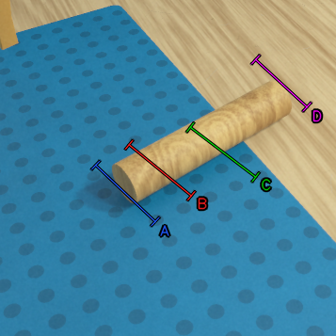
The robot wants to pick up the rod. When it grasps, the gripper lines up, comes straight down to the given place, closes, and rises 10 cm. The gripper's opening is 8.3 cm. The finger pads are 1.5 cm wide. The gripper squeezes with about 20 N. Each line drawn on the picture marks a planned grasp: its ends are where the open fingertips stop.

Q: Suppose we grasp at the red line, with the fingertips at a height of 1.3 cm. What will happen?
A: It's held firmly, and lifts cleanly.
